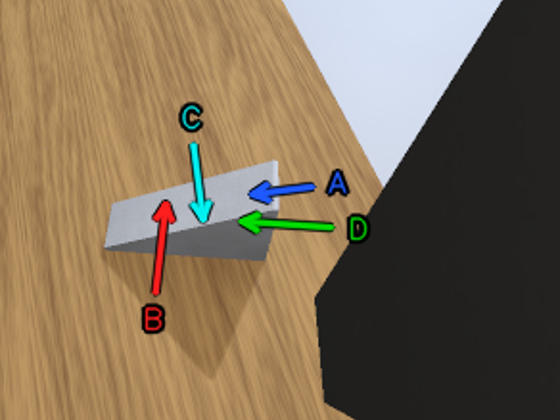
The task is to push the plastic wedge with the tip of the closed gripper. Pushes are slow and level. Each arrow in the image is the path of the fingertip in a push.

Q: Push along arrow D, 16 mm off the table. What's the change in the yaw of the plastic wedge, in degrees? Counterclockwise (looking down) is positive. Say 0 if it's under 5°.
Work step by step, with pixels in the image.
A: The push goes from [331, 227] to [242, 221].
In the image, it goes mostly left.
The center of mass is at [210, 218].
The push's line passes through the center of mass.
Pushing left, through the center of mass, slides it with almost no turn.
Answer: 0
